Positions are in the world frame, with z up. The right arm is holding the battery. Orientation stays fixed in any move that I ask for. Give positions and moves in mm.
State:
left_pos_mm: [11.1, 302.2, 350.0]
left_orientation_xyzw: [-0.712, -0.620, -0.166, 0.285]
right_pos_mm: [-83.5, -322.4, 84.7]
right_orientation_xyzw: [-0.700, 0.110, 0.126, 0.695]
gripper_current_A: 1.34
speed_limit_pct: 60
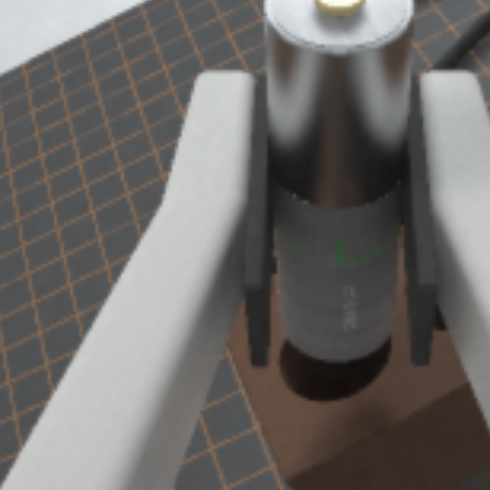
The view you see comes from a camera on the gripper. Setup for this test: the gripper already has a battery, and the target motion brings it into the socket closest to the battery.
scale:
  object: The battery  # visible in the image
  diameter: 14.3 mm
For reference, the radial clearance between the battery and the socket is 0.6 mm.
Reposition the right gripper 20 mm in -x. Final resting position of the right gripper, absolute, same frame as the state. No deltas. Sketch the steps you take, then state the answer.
Now at [-83.5, -322.4, 84.7]
Move by [-20.0, 0.0, 0.0]
x: -83.5 - 20.0 = -103.5
y: -322.4 + 0.0 = -322.4
z: 84.7 + 0.0 = 84.7
Answer: [-103.5, -322.4, 84.7]
